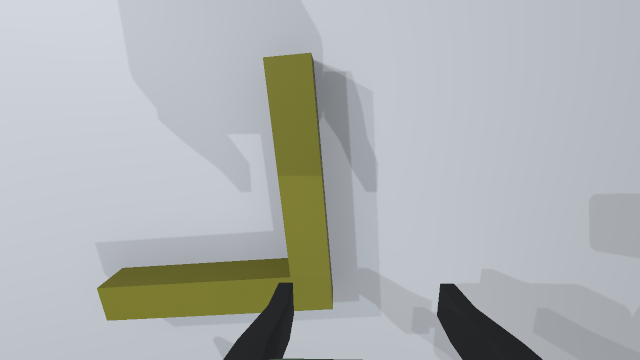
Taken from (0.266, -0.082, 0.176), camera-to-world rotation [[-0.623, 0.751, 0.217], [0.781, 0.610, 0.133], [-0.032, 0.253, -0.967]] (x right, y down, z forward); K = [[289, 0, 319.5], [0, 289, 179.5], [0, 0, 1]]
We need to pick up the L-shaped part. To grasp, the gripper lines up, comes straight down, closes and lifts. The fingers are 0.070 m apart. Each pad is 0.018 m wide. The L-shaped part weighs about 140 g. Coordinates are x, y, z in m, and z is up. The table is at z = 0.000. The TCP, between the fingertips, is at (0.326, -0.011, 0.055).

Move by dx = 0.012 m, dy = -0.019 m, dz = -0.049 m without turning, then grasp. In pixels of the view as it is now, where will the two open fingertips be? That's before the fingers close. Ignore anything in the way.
(268, 246) and (376, 247)

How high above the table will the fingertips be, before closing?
0.006 m

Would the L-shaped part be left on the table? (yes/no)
no

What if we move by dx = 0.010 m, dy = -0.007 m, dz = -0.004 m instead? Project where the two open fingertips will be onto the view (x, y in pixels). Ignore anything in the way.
(270, 298) and (410, 300)

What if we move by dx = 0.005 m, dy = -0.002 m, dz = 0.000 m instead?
(284, 303) and (428, 304)

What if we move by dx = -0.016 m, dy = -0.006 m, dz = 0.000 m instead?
(304, 269) and (454, 270)
